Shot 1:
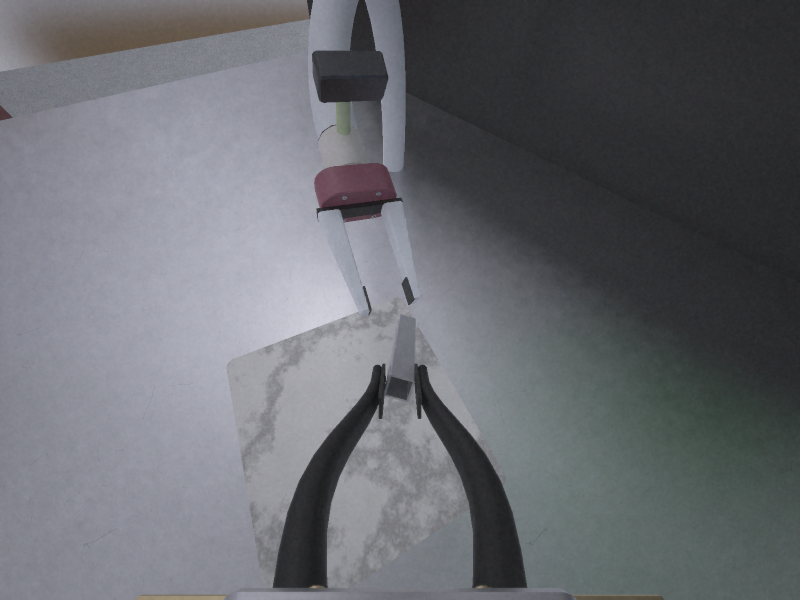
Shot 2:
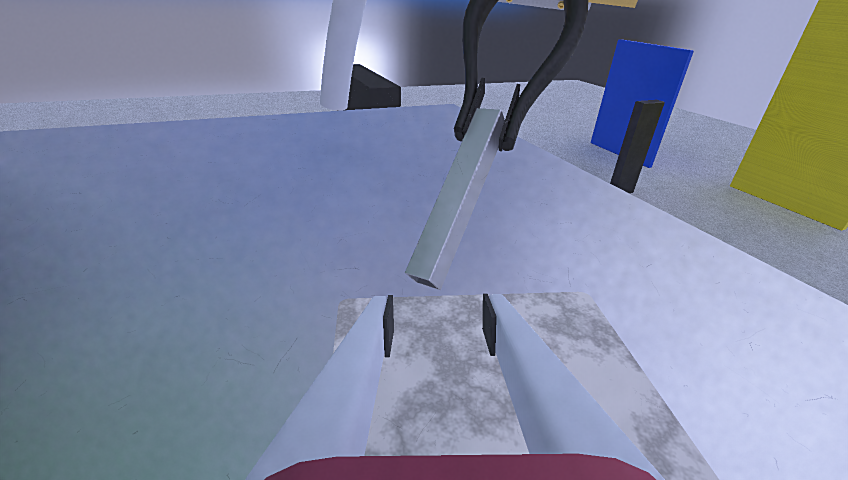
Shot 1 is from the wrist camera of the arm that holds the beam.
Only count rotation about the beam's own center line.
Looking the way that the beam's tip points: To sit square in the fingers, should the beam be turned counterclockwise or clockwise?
Counterclockwise

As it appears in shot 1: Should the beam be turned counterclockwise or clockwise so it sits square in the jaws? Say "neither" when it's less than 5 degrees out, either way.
Counterclockwise

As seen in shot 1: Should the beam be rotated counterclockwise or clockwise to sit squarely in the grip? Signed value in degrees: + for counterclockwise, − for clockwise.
15.1

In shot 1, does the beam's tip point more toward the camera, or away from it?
Away
